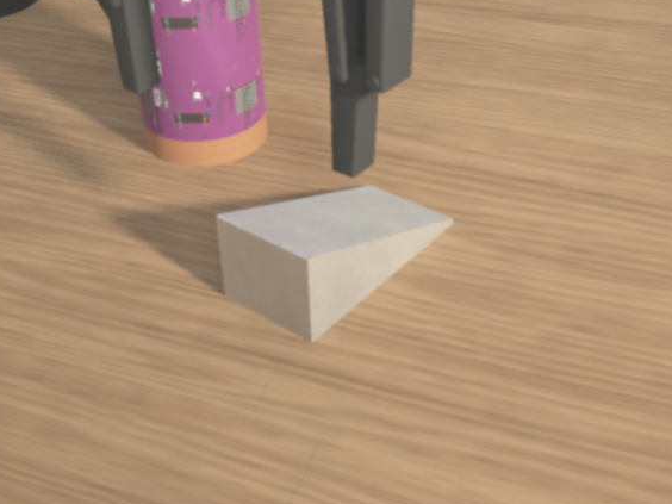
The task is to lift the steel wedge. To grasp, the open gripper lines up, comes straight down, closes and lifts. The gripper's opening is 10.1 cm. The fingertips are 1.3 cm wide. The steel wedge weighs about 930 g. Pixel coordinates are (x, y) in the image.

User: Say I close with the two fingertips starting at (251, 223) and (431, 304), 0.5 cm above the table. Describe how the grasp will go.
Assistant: It's held firmly, and lifts cleanly.
